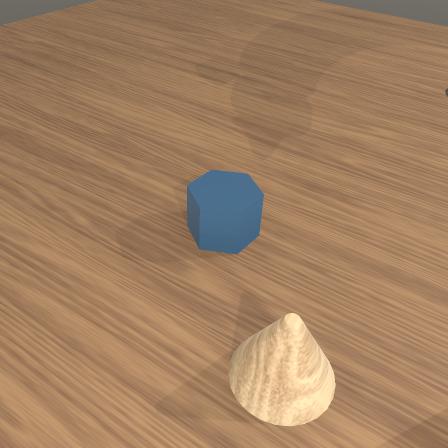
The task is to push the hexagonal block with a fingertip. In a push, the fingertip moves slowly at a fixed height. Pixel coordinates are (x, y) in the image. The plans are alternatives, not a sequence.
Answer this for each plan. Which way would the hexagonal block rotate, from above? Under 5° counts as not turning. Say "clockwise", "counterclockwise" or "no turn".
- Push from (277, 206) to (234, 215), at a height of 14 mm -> no turn
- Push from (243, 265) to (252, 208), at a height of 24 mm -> counterclockwise
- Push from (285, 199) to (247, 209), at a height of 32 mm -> clockwise
